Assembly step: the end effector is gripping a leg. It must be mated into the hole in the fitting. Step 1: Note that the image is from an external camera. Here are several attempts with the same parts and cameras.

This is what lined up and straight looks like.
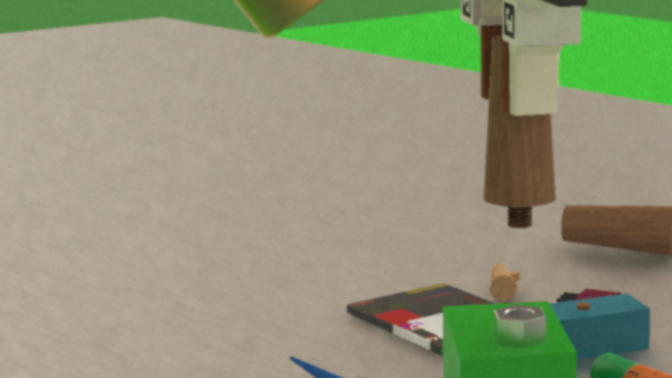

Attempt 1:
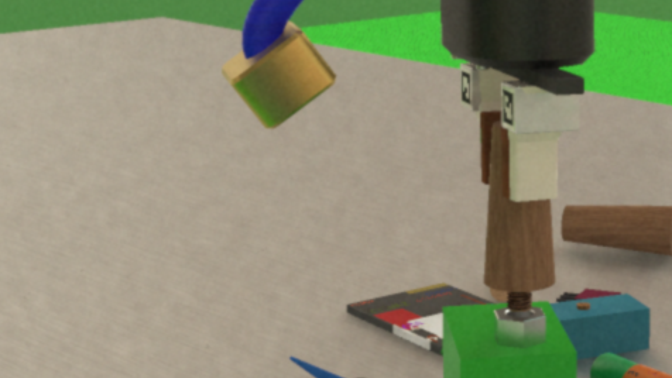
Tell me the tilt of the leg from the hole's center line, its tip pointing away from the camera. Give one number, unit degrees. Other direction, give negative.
0

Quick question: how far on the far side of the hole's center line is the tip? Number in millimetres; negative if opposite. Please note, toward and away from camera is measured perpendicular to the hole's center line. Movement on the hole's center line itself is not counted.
-2.2

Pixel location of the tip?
(519, 308)

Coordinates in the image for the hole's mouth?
(519, 312)

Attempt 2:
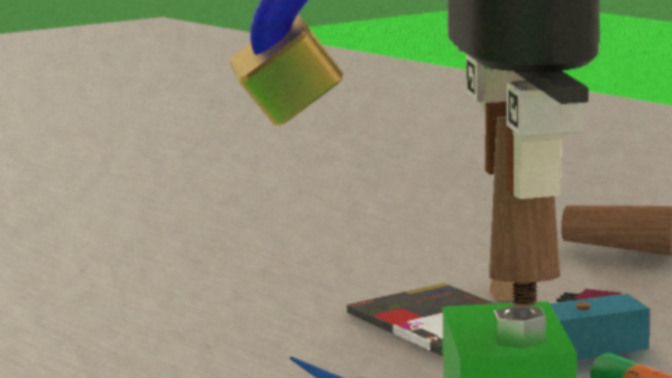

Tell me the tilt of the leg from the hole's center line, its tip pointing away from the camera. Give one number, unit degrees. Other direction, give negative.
-7

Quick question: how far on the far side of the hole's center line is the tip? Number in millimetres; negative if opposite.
0.5

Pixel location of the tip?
(524, 303)

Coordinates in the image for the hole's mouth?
(519, 312)
